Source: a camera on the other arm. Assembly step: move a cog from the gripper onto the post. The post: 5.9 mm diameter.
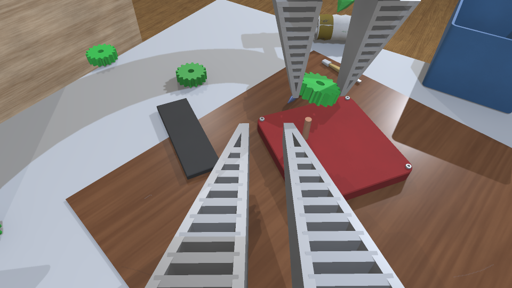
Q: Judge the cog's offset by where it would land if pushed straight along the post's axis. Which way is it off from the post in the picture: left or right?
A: Right
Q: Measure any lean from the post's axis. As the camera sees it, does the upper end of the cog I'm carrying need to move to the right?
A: No
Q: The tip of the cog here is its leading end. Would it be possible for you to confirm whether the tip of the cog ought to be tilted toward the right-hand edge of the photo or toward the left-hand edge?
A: It ought to be tilted toward the right-hand edge.
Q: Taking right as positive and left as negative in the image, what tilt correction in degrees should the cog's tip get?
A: 11°
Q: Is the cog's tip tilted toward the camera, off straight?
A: Yes.
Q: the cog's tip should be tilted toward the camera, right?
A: no
